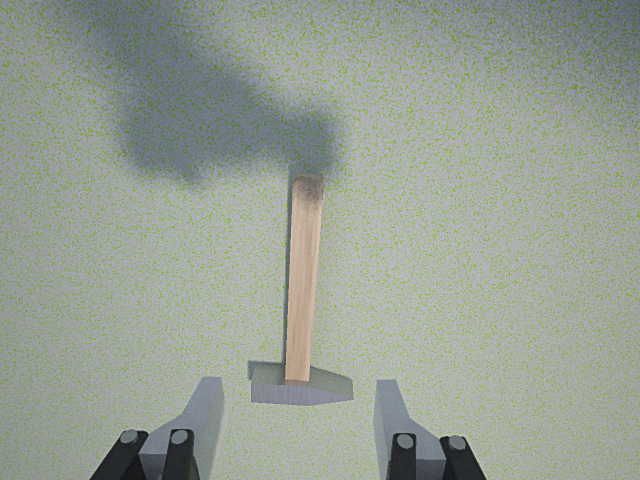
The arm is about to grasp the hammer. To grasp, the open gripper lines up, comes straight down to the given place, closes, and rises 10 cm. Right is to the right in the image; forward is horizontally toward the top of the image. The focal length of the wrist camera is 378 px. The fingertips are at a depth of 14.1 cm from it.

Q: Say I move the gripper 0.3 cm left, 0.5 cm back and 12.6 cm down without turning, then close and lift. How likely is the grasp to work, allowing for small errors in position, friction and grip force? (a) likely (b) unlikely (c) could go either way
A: c
